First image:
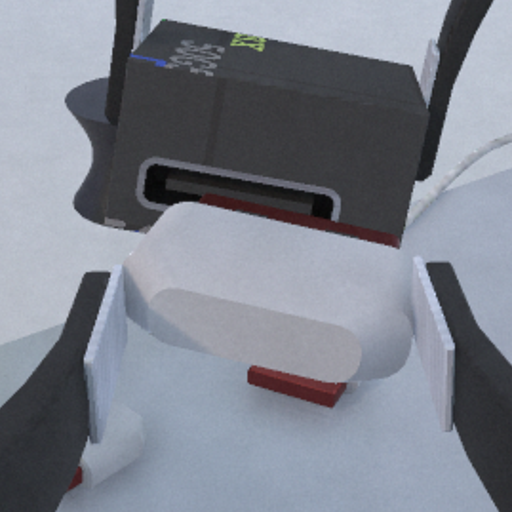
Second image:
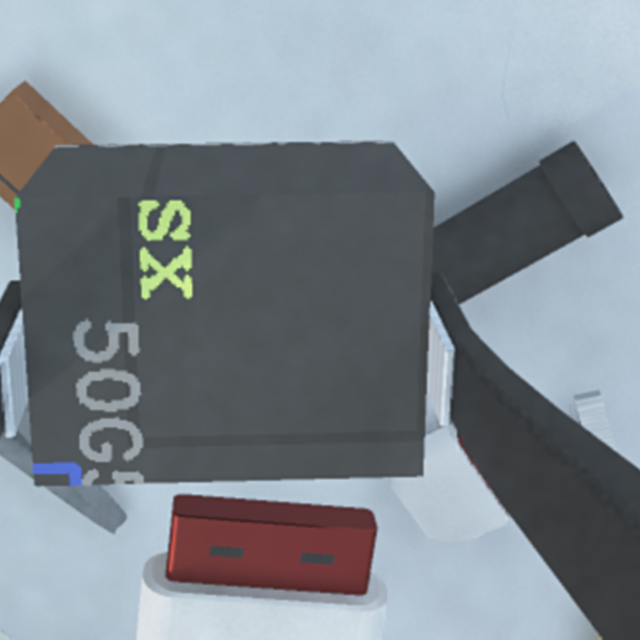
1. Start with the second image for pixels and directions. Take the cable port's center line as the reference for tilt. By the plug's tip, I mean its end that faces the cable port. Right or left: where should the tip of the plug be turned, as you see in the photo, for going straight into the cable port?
left
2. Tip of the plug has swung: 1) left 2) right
2
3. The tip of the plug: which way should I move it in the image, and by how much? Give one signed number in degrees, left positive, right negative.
7°
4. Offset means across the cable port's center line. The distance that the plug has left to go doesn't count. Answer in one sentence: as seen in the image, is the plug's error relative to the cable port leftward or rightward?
Its error is rightward.
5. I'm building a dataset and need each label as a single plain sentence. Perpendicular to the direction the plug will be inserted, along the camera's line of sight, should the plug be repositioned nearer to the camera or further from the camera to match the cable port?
It should be repositioned further from the camera.
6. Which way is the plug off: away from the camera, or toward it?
toward
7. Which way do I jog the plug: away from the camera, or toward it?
away
